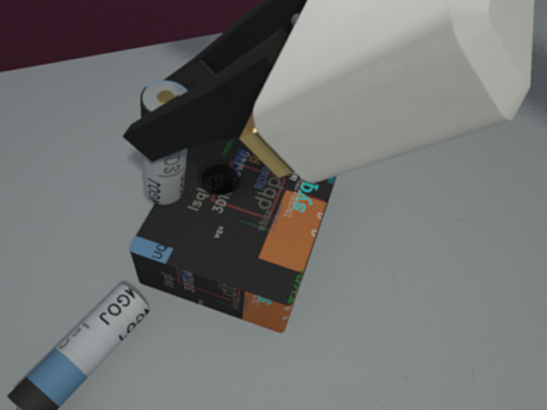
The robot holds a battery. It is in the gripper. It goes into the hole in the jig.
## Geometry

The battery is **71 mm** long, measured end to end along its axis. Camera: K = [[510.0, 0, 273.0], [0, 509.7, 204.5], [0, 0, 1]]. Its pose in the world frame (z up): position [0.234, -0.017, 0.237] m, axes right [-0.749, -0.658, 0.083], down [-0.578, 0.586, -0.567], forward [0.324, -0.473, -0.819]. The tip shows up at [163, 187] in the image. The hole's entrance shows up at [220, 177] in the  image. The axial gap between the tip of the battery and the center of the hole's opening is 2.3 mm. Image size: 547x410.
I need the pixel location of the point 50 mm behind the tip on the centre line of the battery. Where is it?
[165, 128]
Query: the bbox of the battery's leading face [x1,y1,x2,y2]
[143, 171, 183, 204]
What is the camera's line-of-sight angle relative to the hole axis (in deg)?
38°
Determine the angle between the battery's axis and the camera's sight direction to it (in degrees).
32°
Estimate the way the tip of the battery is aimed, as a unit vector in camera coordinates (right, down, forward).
[-0.19, 0.51, 0.84]
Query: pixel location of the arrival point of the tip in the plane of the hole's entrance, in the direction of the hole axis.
[164, 190]
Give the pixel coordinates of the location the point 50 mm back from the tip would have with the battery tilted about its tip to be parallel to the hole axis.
[153, 122]
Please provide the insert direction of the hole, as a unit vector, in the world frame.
[0.00, 0.00, -1.00]
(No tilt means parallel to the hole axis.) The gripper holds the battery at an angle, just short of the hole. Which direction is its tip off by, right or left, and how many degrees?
Left, 6 degrees
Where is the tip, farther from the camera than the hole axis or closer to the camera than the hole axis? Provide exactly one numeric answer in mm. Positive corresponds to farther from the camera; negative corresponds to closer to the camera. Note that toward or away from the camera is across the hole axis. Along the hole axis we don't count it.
-6
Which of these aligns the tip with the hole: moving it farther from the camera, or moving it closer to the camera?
Farther
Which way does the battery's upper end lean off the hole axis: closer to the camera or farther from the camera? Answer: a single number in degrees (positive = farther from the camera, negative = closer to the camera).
-4
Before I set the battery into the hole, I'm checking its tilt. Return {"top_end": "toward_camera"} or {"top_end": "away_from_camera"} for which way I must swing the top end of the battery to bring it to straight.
{"top_end": "away_from_camera"}
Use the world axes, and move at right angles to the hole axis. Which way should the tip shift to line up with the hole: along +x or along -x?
-x
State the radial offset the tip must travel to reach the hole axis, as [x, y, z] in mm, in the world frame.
[-14.8, -27.5, 0.0]
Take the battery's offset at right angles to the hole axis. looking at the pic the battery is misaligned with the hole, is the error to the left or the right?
to the left
